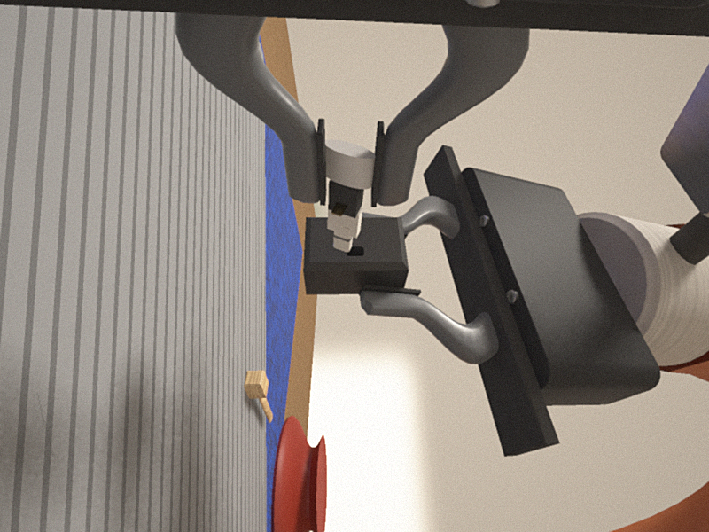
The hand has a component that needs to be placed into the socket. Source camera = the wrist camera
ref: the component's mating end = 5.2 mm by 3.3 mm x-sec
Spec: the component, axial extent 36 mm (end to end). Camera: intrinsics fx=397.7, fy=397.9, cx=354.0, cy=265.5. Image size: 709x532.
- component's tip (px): (342,246)
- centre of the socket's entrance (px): (355,251)
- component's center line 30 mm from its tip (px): (348,169)
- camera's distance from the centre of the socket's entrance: 12.7 cm
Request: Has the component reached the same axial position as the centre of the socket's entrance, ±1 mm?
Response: no
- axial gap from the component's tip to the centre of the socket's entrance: 6 mm
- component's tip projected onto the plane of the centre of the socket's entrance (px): (342,258)
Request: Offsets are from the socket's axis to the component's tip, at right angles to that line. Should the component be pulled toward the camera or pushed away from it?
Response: pushed
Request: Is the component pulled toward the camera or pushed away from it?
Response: pulled
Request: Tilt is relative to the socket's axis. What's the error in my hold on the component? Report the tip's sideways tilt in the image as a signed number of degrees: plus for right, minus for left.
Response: -1.9°
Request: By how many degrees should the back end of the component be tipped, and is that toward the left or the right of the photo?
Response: 1.9°, toward the left.
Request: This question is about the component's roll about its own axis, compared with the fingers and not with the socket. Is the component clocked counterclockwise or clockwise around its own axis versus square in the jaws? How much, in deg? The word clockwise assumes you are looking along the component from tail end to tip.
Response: clockwise, 19.9 deg
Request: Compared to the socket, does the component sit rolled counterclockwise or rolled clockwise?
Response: clockwise
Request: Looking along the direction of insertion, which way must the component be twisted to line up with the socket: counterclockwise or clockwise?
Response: counterclockwise
